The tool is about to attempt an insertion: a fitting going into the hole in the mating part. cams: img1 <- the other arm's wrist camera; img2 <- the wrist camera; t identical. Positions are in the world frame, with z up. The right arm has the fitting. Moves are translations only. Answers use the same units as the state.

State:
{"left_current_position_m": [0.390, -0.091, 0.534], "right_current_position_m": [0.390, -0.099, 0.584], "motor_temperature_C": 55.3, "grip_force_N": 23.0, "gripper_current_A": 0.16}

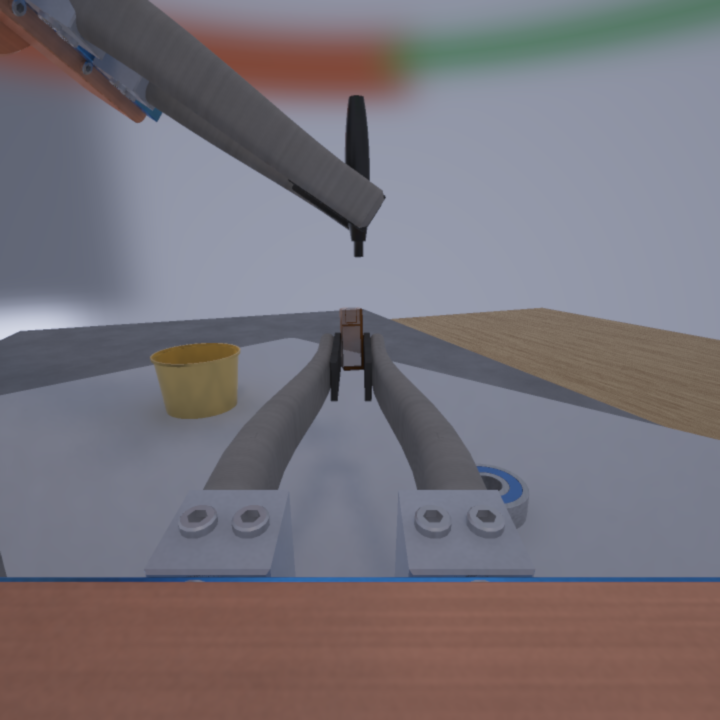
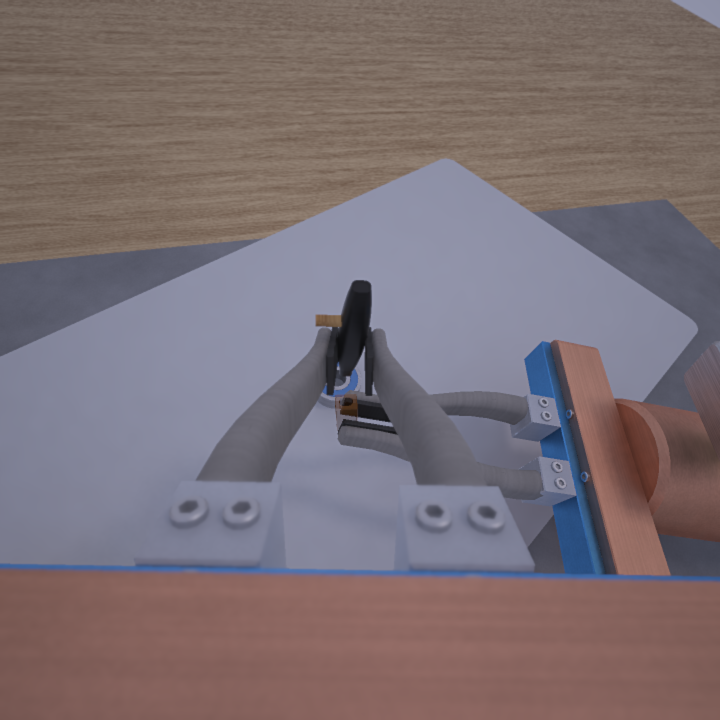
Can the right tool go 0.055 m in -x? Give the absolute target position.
[0.335, -0.099, 0.584]

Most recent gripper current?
0.16 A
